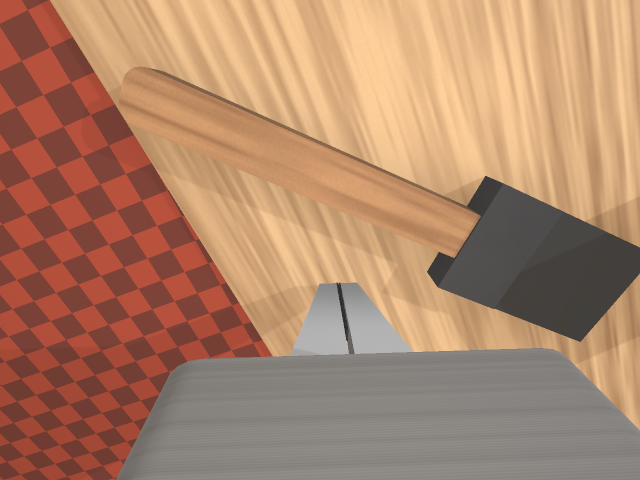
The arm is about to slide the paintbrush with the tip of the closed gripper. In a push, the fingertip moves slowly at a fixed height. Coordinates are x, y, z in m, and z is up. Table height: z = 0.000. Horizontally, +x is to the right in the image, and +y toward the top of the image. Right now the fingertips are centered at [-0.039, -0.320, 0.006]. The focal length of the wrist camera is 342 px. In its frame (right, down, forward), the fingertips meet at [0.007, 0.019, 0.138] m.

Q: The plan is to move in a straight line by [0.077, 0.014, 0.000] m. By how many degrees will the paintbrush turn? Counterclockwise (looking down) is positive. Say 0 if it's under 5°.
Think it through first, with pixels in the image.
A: The push goes from [338, 287] to [534, 252].
In the image, it goes mostly right.
The center of mass is at [446, 225].
The push's line passes below the center of mass.
Pushing right, below the center of mass, turns it counterclockwise.
Answer: 18
